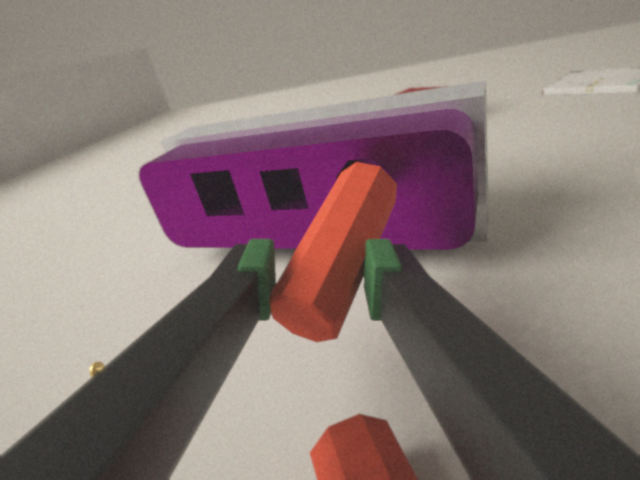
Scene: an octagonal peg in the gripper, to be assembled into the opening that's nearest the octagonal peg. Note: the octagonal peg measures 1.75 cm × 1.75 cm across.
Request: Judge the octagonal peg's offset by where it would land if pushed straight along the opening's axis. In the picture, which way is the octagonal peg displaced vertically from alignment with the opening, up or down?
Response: Up
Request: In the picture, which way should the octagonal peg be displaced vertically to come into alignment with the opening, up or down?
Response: Down
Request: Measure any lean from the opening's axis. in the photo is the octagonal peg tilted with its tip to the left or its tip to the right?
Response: right
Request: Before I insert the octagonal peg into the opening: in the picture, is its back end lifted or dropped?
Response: Dropped
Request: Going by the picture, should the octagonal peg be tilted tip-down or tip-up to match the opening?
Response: tip-down
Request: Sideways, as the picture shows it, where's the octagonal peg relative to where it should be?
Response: Too far right
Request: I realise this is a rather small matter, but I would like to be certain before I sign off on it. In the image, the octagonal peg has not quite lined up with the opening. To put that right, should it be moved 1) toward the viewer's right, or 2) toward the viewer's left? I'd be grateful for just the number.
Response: 2
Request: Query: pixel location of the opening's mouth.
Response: (363, 185)
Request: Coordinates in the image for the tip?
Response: (369, 185)
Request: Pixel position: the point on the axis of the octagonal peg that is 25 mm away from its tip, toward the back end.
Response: (339, 243)
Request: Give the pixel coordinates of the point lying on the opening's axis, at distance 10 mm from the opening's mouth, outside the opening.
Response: (355, 198)
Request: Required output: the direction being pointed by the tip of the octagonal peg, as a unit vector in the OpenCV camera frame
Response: [0.39, -0.71, 0.58]
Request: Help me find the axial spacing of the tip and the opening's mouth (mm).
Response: 11
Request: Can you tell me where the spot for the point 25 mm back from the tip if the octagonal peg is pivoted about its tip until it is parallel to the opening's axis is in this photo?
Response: (344, 225)
